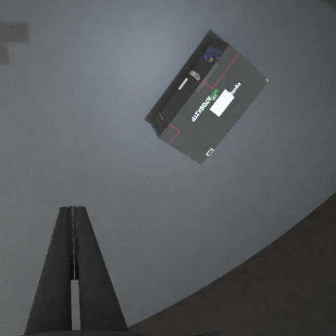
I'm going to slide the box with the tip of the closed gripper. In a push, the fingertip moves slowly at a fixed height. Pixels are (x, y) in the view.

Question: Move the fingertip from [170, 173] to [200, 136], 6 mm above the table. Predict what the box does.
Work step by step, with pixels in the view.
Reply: In the view, it goes mostly up.
The center of mass is at [209, 102]. Projected to the push's height, it's at [206, 99].
The push's line passes right of the center of mass.
Pushing up, right of the center of mass, turns it counterclockwise.
Answer: It slides, and turns counterclockwise by about 15° (seen from above).
